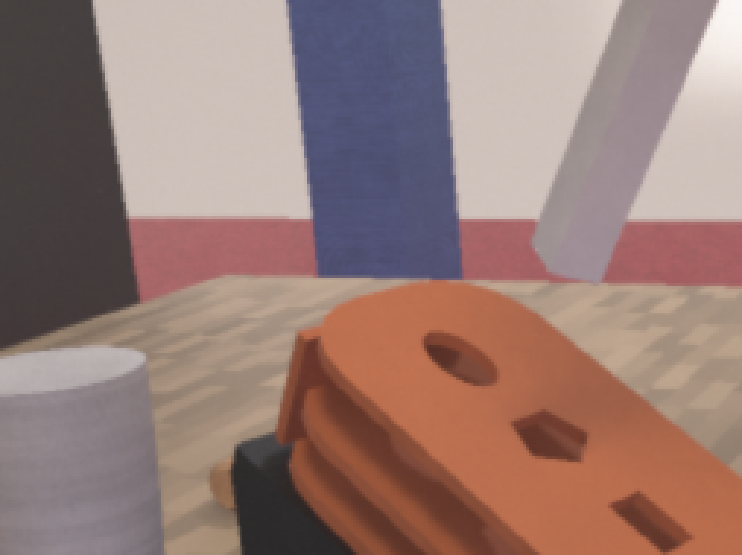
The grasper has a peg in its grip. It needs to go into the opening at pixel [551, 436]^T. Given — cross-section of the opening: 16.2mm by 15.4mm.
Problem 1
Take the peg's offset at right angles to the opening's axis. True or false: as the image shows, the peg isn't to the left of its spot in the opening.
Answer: False
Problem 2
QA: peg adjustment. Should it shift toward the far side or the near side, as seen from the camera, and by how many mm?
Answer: Far side, 12.3 mm
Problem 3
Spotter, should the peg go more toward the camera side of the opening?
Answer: No
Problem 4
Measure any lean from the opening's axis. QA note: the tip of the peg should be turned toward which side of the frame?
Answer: Right
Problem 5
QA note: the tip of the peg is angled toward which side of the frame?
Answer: Left
